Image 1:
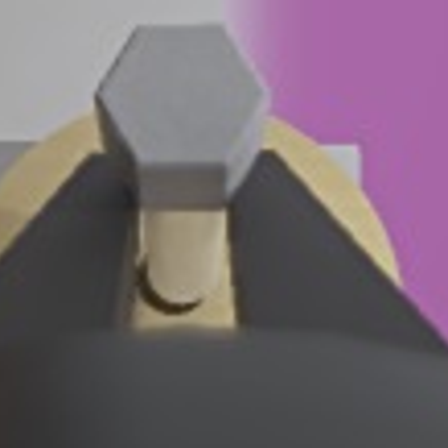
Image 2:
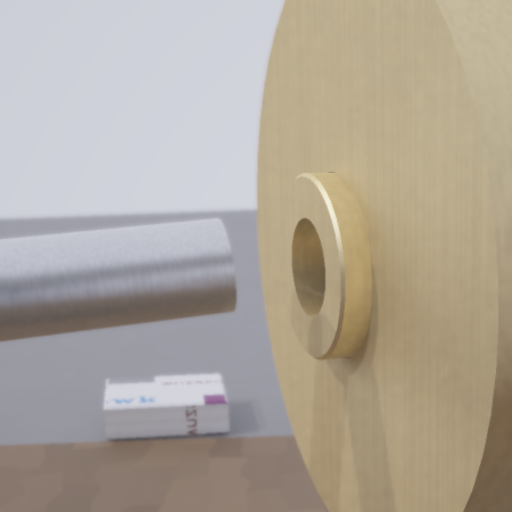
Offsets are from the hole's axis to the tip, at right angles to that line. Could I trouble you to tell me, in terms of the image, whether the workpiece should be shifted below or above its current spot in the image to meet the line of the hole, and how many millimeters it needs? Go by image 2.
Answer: Below, 0.8 mm

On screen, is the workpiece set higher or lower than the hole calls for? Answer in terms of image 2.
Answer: higher

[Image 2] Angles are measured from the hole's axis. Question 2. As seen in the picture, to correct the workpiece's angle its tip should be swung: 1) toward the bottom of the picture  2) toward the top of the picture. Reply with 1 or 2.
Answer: 1

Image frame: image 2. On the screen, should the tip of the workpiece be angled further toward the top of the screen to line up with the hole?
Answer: No

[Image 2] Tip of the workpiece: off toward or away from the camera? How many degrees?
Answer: Toward, 6°
